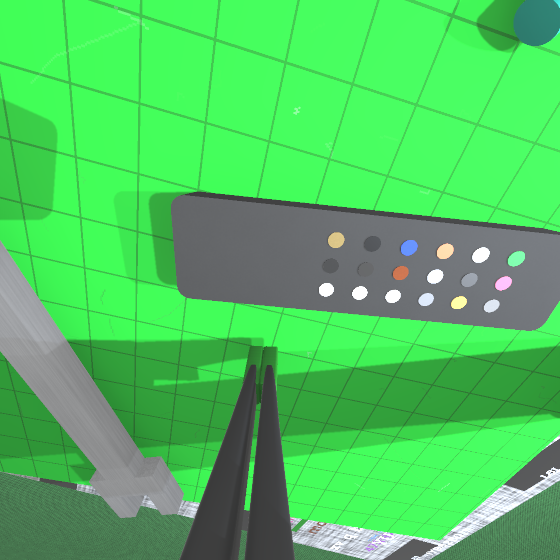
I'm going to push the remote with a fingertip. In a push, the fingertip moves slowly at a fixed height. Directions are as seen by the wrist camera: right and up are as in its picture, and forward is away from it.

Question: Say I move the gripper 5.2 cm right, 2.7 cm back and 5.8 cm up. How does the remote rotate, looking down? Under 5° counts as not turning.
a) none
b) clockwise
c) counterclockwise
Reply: b
